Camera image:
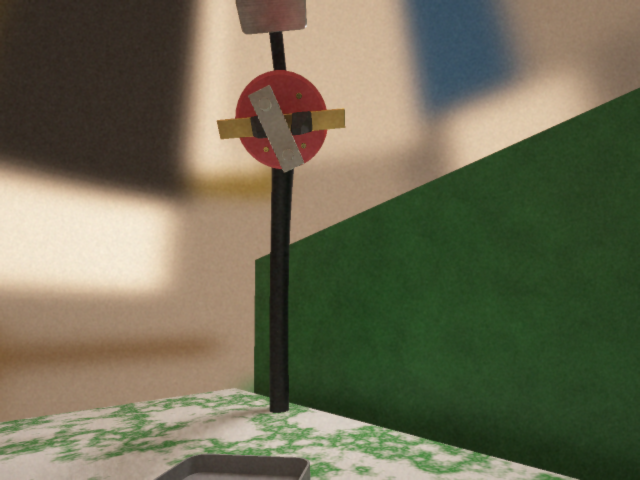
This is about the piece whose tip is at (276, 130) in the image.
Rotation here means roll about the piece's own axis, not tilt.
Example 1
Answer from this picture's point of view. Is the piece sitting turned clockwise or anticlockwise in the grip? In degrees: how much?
anticlockwise, 19 deg
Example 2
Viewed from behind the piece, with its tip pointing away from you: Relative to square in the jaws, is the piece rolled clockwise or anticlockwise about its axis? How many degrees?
clockwise, 19 deg
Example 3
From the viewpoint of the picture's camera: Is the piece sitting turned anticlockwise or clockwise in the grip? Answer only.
anticlockwise
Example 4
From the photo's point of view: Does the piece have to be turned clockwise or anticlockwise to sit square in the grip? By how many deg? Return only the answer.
clockwise, 19 deg
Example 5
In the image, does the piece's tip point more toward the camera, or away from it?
toward
